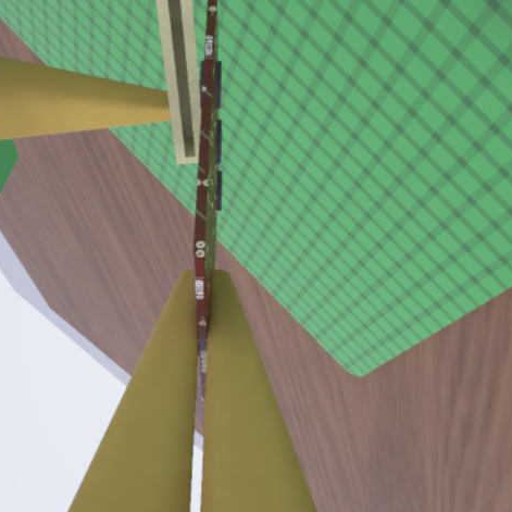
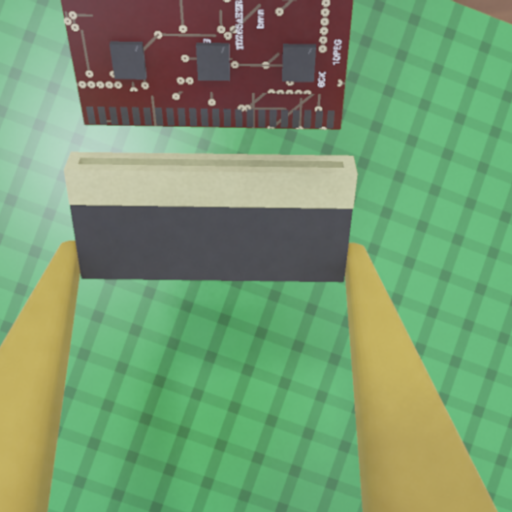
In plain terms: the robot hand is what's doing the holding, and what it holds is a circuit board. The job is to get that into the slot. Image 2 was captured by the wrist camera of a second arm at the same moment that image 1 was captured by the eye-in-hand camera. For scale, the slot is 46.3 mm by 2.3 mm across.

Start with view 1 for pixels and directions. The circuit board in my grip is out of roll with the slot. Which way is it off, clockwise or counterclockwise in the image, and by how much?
Clockwise, by 2°.
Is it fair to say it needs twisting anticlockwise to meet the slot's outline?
Yes
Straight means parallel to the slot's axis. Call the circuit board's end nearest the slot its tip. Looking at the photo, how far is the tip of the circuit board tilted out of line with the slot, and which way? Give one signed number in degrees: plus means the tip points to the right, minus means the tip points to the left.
7°
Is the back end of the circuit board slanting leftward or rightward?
It slants leftward.
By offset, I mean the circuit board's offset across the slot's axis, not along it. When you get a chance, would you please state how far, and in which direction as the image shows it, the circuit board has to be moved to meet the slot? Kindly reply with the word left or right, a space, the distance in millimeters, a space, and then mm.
left 6 mm
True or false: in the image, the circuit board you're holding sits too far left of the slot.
False
